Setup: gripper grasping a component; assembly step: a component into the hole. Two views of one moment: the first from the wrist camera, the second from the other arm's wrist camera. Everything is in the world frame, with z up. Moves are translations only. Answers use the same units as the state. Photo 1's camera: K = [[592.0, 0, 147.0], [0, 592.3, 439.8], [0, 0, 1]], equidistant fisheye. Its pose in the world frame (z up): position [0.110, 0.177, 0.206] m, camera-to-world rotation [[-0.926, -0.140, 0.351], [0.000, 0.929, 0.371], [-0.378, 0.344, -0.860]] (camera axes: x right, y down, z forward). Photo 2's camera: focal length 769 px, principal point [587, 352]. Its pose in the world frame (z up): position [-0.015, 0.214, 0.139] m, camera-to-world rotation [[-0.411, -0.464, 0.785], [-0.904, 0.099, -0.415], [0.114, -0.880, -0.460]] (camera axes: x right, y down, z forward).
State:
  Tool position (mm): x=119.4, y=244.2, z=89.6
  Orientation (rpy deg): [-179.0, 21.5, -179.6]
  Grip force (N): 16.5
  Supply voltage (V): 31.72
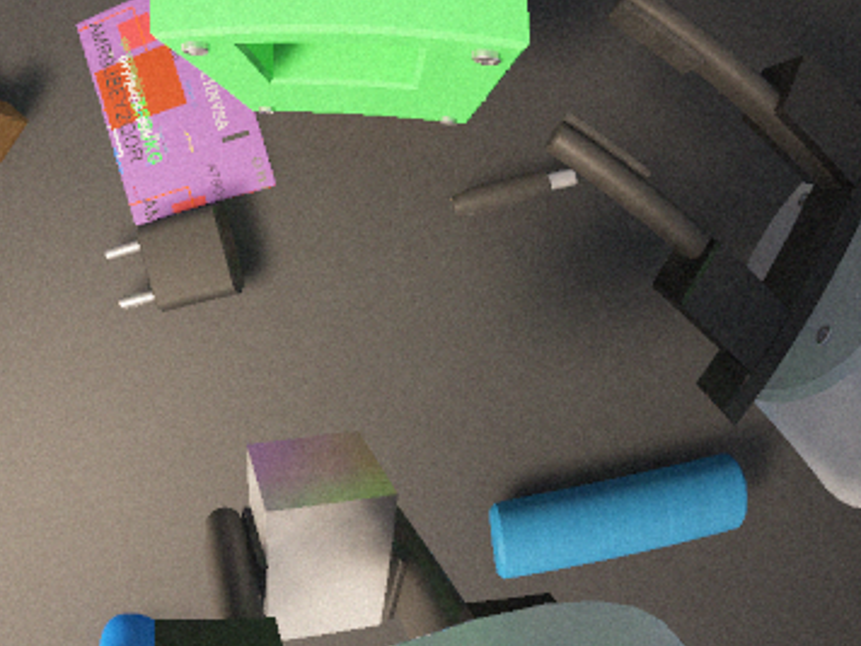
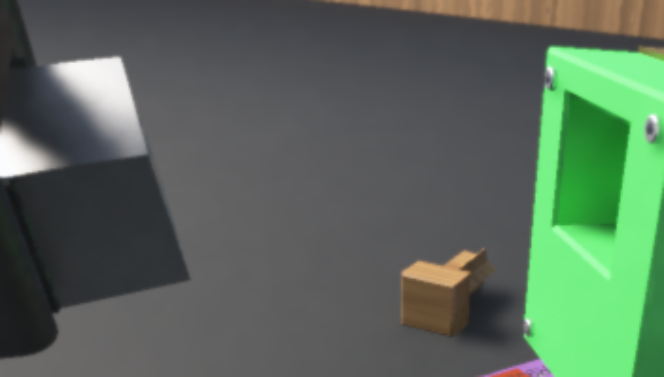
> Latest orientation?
[-179.0, 21.5, -179.6]

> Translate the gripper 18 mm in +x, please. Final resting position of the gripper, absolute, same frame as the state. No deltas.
x=137.4, y=244.2, z=89.6
